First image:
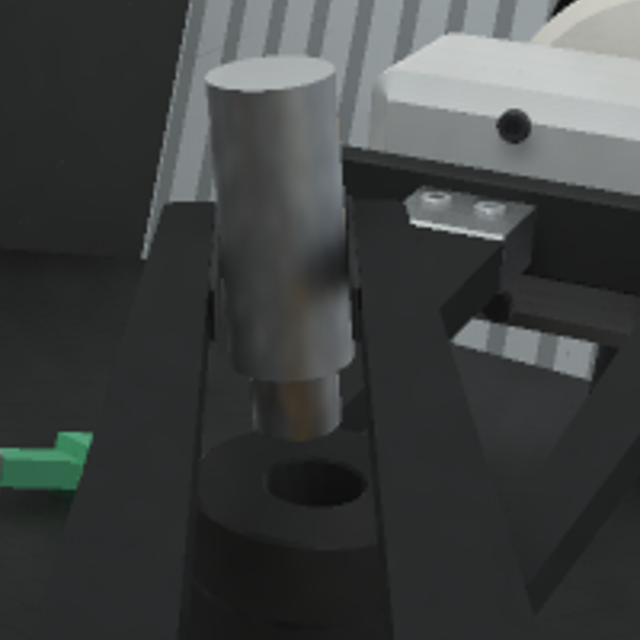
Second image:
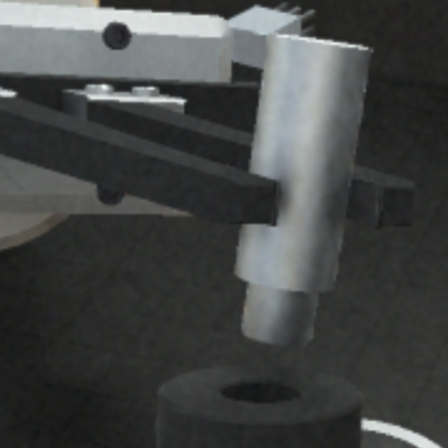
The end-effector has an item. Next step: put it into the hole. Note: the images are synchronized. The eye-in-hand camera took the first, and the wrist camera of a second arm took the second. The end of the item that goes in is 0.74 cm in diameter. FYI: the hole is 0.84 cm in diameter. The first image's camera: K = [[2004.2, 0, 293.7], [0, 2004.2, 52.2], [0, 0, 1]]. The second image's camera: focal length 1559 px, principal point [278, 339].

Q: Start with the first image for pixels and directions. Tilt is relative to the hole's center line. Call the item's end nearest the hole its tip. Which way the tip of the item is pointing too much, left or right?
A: It points too much to the right.
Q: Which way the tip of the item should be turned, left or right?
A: It should be turned to the left.
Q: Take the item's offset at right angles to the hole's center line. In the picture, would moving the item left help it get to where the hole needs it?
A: No
